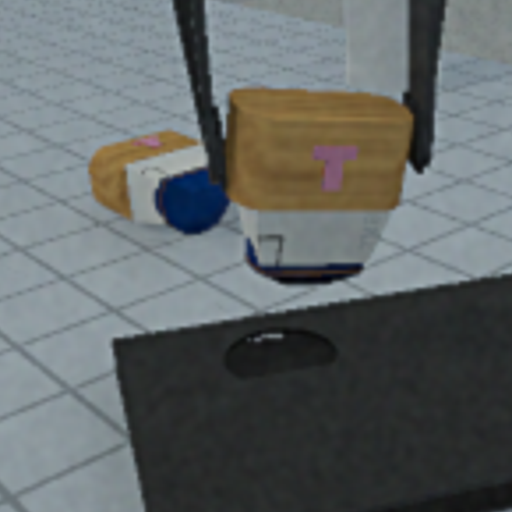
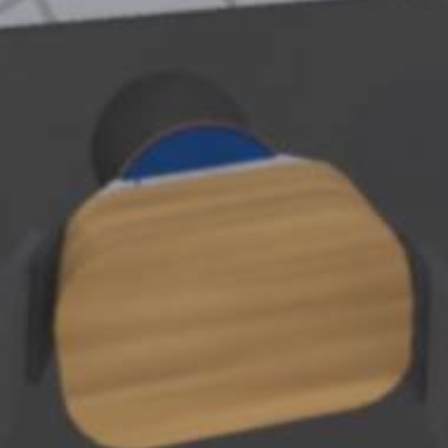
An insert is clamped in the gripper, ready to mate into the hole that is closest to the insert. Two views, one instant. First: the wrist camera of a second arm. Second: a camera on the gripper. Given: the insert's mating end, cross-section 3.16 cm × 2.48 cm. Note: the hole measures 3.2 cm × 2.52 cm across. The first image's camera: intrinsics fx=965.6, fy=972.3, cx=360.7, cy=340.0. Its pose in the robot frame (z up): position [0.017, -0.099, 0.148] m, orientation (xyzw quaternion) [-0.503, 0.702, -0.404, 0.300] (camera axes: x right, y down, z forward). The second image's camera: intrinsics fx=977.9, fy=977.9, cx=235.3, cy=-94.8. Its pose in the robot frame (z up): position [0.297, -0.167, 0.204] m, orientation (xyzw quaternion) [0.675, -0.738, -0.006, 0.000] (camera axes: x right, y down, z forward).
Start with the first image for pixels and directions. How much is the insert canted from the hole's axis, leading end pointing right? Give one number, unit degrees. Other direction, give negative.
-9
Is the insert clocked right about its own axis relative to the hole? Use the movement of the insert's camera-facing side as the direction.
Yes
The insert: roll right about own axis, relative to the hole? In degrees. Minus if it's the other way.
2
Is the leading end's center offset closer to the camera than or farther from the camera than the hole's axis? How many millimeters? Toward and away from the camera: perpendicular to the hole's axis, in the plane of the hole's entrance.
2.0 mm closer
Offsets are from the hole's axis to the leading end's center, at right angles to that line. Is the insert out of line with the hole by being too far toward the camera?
Yes
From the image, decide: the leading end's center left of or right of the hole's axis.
Right
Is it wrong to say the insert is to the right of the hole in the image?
No
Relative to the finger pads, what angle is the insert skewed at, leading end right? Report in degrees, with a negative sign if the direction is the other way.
-9
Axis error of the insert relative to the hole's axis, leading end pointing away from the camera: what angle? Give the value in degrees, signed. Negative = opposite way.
0
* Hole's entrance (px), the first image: (280, 355)
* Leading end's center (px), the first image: (302, 279)
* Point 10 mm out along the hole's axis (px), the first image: (278, 324)
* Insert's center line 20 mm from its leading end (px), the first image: (310, 208)
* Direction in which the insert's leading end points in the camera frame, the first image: [-0.13, 0.87, 0.47]
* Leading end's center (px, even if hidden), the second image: (200, 204)
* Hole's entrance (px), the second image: (171, 151)
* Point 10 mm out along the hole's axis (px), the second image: (167, 165)
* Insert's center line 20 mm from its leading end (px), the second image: (214, 248)
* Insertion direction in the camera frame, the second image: [0.01, -0.01, 1.00]
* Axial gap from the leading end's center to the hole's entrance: 24.3 mm
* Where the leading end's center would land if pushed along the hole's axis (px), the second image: (205, 166)
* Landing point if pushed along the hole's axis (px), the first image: (305, 357)
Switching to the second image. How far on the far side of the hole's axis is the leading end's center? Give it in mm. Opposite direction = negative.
1.5
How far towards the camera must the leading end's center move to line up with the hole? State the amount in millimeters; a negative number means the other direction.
1.5
